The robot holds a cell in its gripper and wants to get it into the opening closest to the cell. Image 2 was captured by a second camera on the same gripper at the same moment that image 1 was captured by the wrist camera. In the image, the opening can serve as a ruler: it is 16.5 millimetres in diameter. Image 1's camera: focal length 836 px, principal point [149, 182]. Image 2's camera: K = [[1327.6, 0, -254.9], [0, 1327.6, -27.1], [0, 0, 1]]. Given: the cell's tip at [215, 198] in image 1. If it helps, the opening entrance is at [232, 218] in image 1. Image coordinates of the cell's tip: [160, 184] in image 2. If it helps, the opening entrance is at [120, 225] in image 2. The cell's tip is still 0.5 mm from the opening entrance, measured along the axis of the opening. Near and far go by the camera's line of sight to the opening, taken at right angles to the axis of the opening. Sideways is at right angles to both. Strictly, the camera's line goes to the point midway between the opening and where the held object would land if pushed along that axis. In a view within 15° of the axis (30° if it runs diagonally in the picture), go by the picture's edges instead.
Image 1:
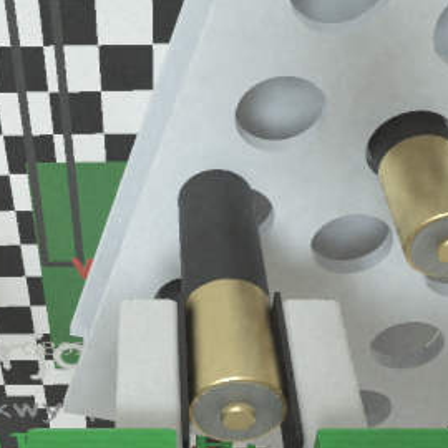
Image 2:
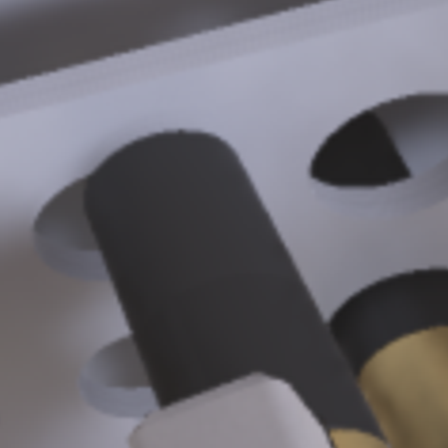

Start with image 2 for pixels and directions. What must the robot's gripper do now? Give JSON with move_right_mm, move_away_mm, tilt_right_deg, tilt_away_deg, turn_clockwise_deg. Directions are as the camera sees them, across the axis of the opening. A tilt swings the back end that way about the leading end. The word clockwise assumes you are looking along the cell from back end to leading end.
{"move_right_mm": -4.6, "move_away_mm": 4.8, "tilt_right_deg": -3, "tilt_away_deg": 1, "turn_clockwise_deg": 0}
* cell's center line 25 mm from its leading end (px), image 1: [224, 290]
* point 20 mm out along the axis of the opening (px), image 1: [241, 294]
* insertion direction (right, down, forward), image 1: [0.00, -0.64, 0.77]
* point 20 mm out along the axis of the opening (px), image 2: [182, 416]
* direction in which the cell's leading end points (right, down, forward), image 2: [-0.08, -0.61, 0.79]
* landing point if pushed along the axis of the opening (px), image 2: [159, 180]
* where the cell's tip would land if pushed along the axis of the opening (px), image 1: [215, 196]
